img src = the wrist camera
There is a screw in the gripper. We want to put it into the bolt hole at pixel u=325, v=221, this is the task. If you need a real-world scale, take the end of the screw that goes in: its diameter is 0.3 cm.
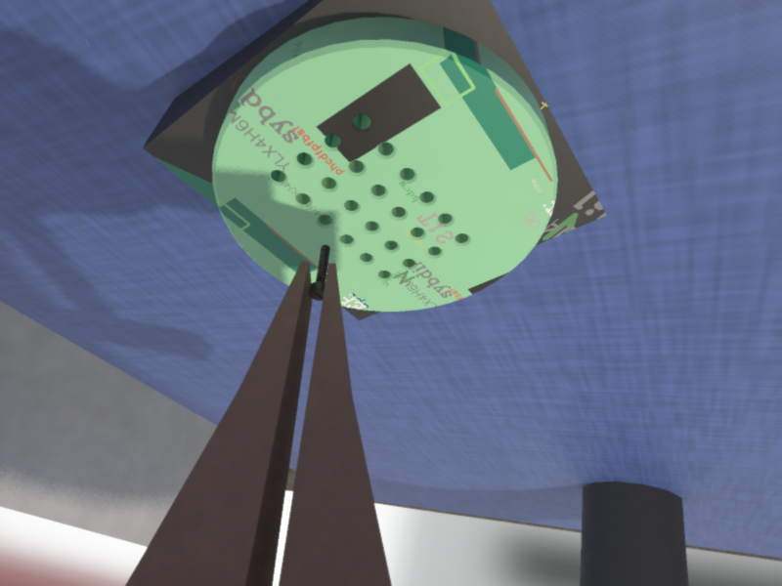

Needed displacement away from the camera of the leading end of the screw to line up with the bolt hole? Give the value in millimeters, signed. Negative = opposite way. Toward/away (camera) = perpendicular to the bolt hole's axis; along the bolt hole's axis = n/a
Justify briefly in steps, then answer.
Tip at (325, 247), bolt hole at (325, 221)
Gap along the axis ≈ 6.0 mm
Pushed straight in, it lands at (327, 234)
Its miss has a component of 12.4 px away from the camera
Scale that way ≈ 2.28 px/mm
Offset = 12.4 / 2.28 = 5.4 mm
=> -5.4

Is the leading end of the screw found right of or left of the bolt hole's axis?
Right

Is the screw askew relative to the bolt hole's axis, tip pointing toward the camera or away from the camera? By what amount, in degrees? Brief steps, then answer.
If it were straight, the screw would be seen about 46° from end-on
It's seen about 46° from end-on
Its back end leans 46 - 46 = 0°
=> 0°

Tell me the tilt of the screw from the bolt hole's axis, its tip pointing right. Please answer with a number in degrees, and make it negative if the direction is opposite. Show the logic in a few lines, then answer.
Tip at (325, 247)
10 mm back along its center line: (322, 271)
If it were straight, that would be at (322, 271)
The difference has a component of 0.2 px left
At about 3.34 px/mm, that's 0.2 / 3.34 = 0.1 mm
Its back end leans asin(0.1 / 10) = 1° that way, so its tip points right
=> +1

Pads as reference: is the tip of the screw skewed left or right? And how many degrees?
0°
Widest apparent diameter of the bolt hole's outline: 14 px
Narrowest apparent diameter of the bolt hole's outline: 10 px
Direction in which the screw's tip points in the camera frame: [0.03, -0.77, 0.64]
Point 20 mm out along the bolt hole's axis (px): (318, 268)
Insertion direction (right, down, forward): [0.03, -0.77, 0.64]
